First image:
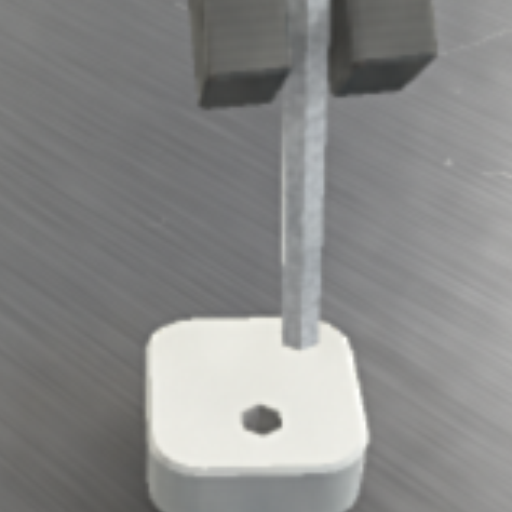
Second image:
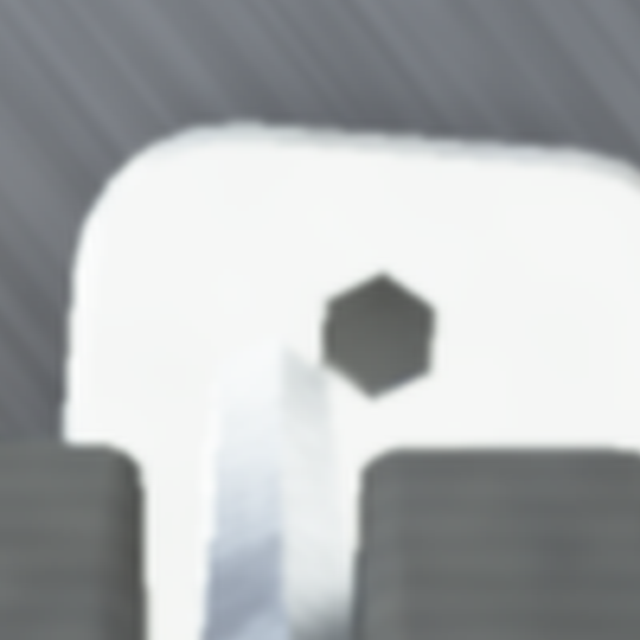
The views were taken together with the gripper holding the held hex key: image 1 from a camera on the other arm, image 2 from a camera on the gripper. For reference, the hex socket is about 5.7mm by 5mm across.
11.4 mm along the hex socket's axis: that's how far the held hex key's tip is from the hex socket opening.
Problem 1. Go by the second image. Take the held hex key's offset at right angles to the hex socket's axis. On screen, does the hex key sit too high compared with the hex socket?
No
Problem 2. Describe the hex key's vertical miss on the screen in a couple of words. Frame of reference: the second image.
Too far down
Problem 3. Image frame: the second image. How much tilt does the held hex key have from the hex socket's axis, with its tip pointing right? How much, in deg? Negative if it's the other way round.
-2
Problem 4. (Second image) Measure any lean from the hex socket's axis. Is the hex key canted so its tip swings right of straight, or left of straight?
Left
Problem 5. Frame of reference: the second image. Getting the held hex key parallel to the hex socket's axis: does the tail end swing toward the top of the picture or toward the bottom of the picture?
up
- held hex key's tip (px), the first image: x=299, y=340
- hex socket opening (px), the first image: x=261, y=419
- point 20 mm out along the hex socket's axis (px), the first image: x=271, y=297
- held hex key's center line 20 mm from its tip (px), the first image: x=302, y=190
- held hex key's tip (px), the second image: x=269, y=398
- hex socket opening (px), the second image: x=378, y=336
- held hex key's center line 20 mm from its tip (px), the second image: x=271, y=520
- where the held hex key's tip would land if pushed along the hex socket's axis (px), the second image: x=279, y=375
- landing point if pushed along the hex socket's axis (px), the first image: x=292, y=407
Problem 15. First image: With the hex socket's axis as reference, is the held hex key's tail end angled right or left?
left
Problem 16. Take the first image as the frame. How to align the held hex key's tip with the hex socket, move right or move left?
left
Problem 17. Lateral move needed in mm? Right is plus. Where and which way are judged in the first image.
-3.7 mm
